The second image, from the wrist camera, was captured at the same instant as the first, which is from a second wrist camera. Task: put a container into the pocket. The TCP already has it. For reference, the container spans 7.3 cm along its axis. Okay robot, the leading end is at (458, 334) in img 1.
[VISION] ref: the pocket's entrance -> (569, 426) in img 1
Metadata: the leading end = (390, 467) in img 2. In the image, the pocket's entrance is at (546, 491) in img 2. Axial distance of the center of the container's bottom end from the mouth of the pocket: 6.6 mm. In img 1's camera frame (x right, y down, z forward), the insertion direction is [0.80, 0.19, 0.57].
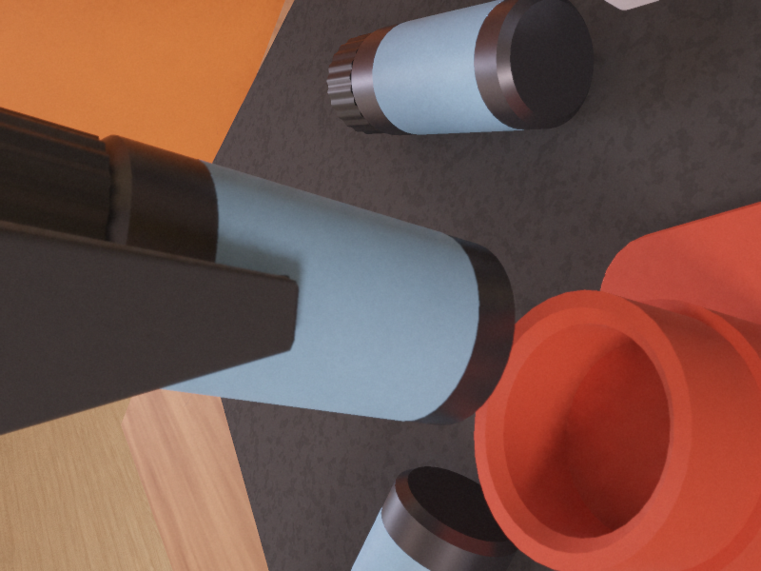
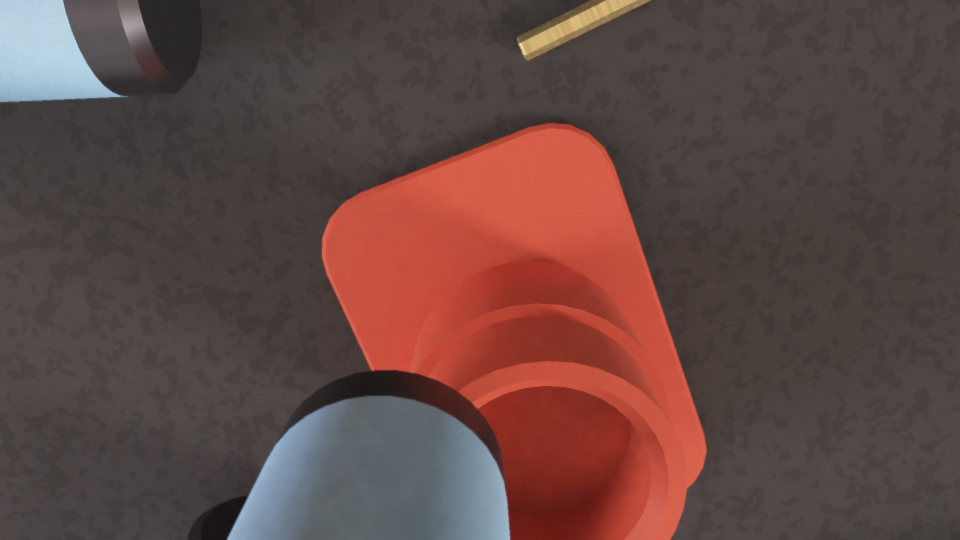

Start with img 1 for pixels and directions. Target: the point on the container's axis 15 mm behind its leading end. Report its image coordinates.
(381, 317)
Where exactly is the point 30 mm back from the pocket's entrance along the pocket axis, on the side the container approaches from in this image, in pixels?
(403, 402)
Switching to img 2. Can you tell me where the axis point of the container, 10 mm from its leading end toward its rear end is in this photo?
(381, 513)
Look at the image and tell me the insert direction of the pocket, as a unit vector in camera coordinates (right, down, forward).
[-0.01, -0.28, 0.96]
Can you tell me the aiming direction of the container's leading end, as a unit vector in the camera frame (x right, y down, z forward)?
[-0.01, -0.28, 0.96]
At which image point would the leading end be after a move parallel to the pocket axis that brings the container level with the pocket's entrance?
(395, 441)
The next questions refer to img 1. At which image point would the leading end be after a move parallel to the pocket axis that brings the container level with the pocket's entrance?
(488, 340)
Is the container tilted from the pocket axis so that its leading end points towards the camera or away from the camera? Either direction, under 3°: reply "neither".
neither
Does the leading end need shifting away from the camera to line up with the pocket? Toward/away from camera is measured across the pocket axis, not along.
no
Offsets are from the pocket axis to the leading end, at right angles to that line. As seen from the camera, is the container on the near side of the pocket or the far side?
far
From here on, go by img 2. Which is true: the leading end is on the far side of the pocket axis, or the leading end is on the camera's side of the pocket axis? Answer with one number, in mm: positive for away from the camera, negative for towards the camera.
-7.9
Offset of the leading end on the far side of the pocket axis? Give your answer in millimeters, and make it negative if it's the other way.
-7.9
